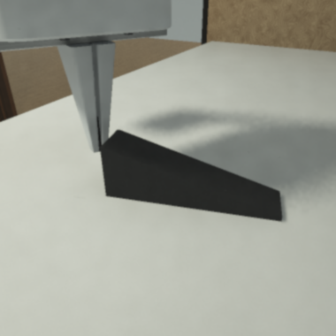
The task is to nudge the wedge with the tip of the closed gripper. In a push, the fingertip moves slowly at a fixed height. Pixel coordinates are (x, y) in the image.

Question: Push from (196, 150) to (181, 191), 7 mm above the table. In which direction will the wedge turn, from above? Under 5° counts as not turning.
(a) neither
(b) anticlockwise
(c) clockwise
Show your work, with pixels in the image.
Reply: In the image, it goes mostly down.
The center of mass is at (170, 177). Projected to the push's height, it's at (170, 182).
The push's line passes right of the center of mass.
Pushing down, right of the center of mass, turns it clockwise.
Answer: c
